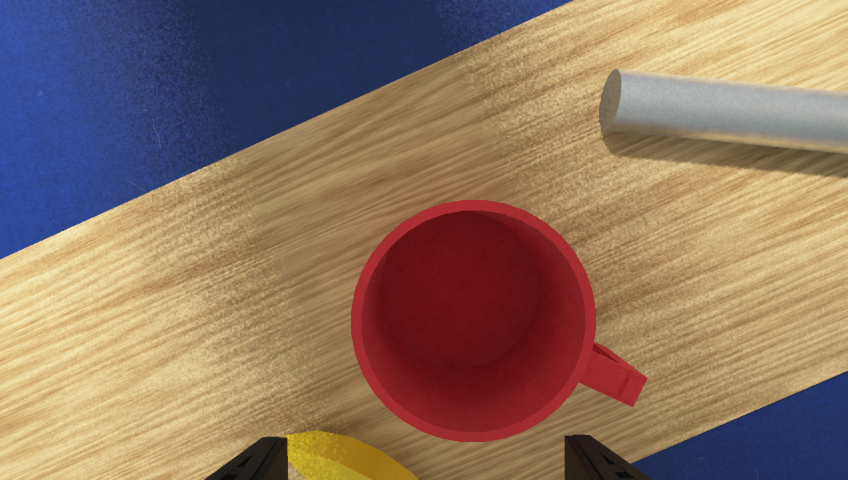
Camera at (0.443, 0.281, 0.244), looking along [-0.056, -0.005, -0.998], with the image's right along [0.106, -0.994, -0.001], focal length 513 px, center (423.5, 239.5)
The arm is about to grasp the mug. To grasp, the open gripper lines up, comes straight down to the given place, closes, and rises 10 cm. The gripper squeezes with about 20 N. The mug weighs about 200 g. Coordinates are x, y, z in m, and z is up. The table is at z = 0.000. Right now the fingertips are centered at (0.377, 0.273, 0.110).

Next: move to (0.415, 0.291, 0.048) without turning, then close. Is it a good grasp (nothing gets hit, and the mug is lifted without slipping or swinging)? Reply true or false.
true

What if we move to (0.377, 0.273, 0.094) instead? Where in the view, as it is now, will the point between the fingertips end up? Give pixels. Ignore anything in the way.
(425, 433)

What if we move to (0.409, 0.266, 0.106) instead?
(466, 344)

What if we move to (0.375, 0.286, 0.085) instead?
(385, 422)

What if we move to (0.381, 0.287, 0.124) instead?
(372, 468)

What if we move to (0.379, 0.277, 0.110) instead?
(415, 452)

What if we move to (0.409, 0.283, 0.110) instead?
(404, 339)

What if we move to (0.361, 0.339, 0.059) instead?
(243, 415)
